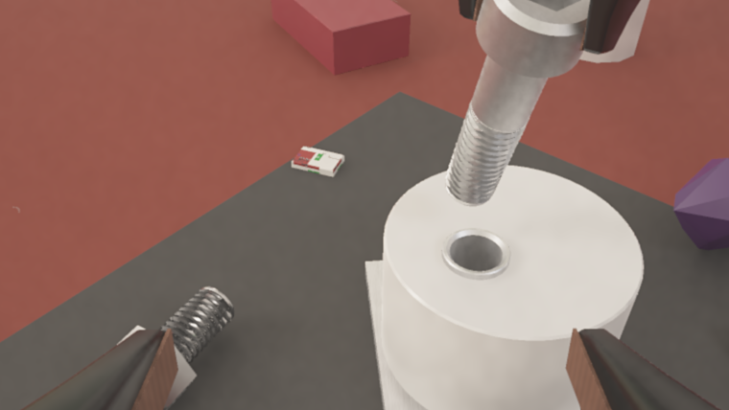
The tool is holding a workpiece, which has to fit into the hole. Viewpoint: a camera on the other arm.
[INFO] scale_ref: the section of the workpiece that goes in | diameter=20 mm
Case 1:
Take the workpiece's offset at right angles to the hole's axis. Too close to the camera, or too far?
Too far.
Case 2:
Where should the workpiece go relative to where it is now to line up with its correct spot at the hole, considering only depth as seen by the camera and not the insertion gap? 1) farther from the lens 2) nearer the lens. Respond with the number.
2
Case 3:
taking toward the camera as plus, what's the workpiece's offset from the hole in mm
-18.0 mm
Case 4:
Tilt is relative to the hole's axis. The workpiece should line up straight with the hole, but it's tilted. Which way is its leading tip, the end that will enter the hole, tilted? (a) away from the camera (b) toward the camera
a
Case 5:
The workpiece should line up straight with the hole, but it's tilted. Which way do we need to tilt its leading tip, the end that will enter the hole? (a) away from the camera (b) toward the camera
b
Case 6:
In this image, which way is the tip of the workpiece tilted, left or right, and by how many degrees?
Left, 9 degrees
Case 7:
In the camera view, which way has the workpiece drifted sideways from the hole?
To the left
